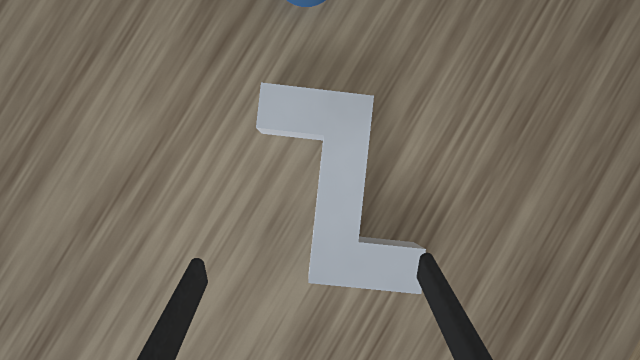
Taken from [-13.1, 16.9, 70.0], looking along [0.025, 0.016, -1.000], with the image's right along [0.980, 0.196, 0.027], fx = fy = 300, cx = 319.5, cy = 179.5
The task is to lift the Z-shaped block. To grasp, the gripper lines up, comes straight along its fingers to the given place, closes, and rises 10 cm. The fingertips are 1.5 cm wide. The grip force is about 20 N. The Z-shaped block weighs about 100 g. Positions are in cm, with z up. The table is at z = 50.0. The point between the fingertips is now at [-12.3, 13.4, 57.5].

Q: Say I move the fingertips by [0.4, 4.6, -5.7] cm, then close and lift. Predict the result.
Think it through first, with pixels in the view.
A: Open fingertips: [260, 169] and [405, 167]
Their height above the table: 1.8 cm
Way in: clear.
The fingers overlap it by 0.7 cm from their tips.
Width at the pads: 2.7 cm
Once gripped, the pads press on it about 5° from head-on.
Weight: about 100 g
Center of mass: [339, 188]
The pads can hold that.
Answer: It's held firmly, and lifts cleanly.

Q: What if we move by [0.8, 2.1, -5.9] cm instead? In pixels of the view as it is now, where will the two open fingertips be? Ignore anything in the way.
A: [259, 212] and [402, 209]

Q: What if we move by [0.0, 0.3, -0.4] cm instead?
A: [211, 261] and [416, 256]

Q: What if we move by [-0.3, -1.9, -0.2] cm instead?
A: [191, 315] and [401, 309]

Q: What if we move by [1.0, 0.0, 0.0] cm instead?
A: [229, 276] and [440, 271]

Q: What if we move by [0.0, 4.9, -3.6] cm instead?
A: [248, 162] and [411, 160]

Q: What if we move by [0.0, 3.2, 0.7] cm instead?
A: [216, 196] and [439, 192]

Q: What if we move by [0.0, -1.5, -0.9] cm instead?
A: [206, 300] and [404, 295]

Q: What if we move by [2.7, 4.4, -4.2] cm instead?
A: [296, 180] and [451, 178]
